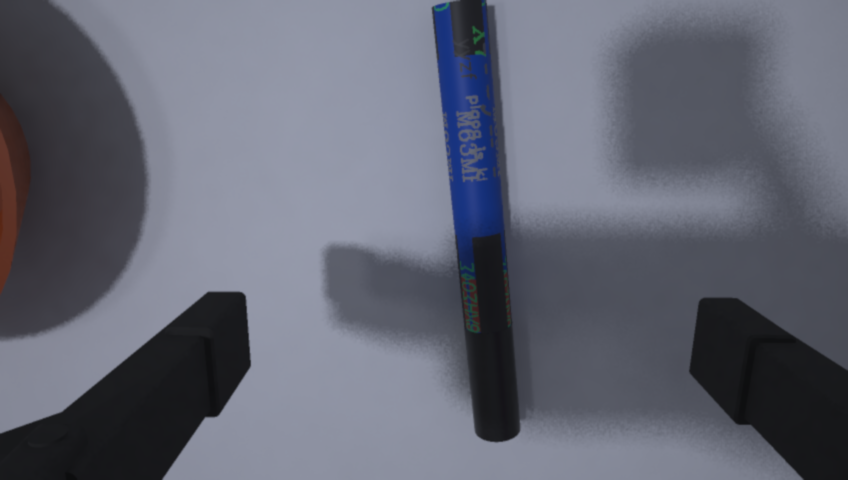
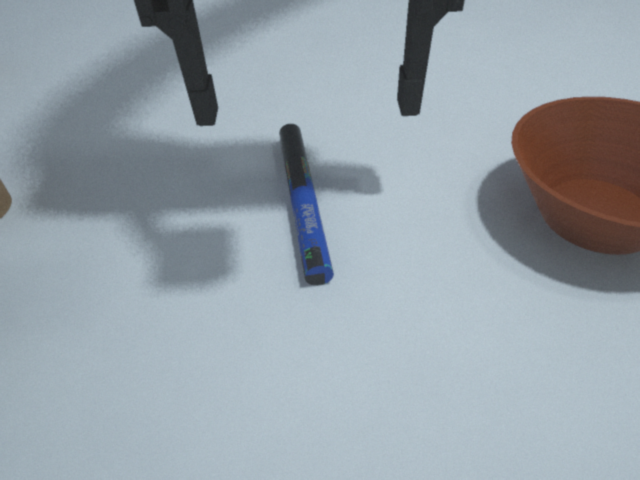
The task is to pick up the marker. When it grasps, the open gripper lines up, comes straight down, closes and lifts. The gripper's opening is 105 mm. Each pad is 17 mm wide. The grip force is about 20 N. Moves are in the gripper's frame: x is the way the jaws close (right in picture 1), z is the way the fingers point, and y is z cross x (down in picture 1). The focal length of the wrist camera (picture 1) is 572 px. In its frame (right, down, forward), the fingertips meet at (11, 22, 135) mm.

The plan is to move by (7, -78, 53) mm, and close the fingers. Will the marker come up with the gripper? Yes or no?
Yes
